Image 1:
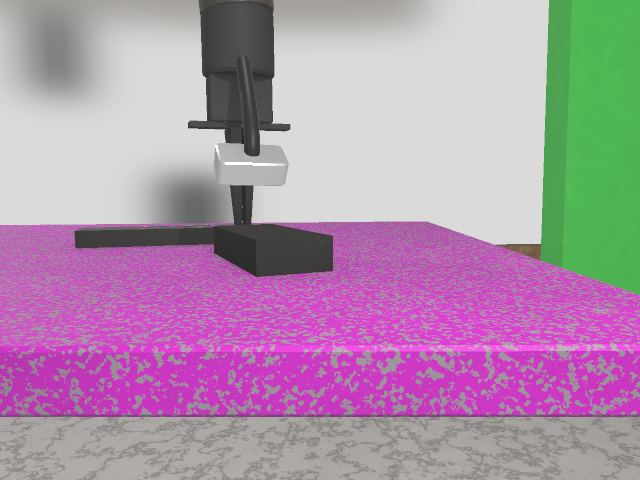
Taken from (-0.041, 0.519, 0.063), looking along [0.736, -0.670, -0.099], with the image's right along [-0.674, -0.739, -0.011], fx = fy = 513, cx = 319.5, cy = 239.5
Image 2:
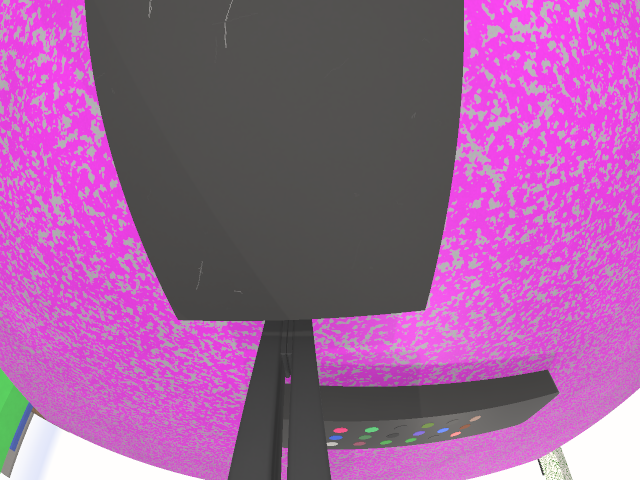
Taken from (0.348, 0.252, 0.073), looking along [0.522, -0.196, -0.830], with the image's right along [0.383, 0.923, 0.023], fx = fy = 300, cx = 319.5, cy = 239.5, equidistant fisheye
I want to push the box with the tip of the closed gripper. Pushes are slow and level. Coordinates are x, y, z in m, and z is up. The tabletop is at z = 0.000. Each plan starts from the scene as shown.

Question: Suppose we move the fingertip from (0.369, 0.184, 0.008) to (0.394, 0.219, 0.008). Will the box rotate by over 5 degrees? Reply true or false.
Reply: true

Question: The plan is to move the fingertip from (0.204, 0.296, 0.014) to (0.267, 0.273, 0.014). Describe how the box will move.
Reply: It slides along with almost no turn.

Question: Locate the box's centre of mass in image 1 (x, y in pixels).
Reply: (265, 245)

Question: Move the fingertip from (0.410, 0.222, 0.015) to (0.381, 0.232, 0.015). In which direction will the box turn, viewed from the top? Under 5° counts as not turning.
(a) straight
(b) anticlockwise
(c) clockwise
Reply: a

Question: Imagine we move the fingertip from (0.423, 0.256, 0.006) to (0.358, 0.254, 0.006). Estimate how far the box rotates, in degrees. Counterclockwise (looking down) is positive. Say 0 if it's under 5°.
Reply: 0

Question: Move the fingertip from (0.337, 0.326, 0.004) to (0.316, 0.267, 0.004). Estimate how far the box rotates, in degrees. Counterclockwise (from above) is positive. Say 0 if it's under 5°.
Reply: 7

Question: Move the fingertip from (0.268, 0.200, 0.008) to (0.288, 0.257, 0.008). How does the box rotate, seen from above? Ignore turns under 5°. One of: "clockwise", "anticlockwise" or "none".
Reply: clockwise

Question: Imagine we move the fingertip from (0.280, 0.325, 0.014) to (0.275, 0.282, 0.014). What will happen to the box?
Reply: It slides, and turns counterclockwise by about 15° (seen from above).

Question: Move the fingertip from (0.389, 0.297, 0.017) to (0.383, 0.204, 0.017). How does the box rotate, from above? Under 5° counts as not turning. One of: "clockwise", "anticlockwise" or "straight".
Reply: clockwise

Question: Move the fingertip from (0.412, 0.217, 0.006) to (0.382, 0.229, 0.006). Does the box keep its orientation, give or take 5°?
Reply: Yes.

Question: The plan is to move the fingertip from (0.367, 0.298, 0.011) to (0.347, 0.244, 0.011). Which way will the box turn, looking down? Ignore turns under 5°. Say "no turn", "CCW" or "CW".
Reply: CW

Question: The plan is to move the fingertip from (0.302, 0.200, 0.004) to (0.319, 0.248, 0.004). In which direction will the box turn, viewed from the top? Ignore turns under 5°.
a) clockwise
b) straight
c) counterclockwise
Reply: b
